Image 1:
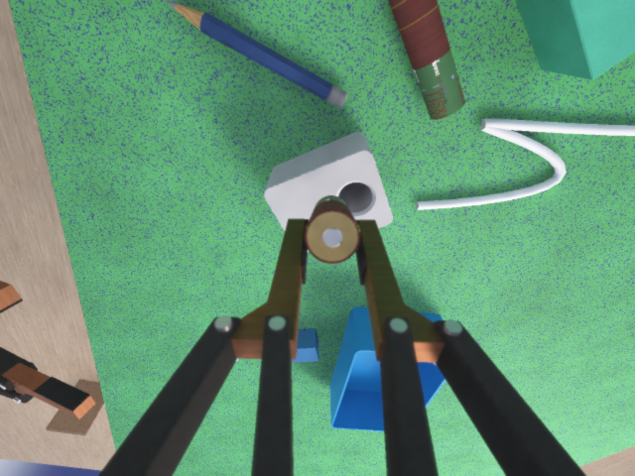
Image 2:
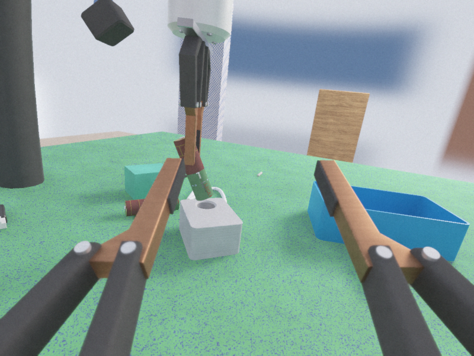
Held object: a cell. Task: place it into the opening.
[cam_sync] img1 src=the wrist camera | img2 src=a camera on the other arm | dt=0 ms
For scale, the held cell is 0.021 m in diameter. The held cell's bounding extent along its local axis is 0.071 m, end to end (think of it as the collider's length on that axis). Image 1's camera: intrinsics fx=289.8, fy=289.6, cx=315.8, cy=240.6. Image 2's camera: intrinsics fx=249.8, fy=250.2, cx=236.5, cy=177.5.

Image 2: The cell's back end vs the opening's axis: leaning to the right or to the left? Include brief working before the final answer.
Tip at [205, 196]
50 mm back along its center line: [189, 155]
If it were straight, that would be at [208, 153]
The difference has a component of 18.6 px to the left
At about 0.93 px/mm, that's 18.6 / 0.93 = 20.0 mm
Its back end leans asin(20.0 / 50) = 24° that way, so its tip points to the right
So: left
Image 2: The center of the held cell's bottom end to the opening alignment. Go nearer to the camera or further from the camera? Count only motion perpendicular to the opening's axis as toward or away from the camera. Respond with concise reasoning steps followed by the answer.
Image 2: tip at [205, 196], opening at [206, 204]
Image 1: tip at [331, 212], opening at [355, 199]
Let g be the gap along the axis, d the offset away from image 2's camera, and s the offset to the right in image 2
s ≈ -1.7 mm
In image 2 it looks 8.8 mm out along the axis: 0.91 g + 0.4 d = 8.8
In image 1 it looks -16.0 mm across the axis (right is positive): 0.99 d - 0.13 s = -16.0
Solving: g = 16.9 mm, d = -16.4 mm
So: further
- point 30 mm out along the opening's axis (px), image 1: [360, 224]
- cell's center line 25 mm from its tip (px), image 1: [331, 218]
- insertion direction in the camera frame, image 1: [0.02, -0.59, 0.80]
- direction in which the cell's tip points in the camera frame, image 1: [0.04, -0.22, 0.97]
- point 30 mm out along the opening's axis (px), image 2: [207, 181]
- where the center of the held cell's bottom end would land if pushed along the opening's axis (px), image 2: [204, 210]
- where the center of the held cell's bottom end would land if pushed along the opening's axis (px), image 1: [330, 199]
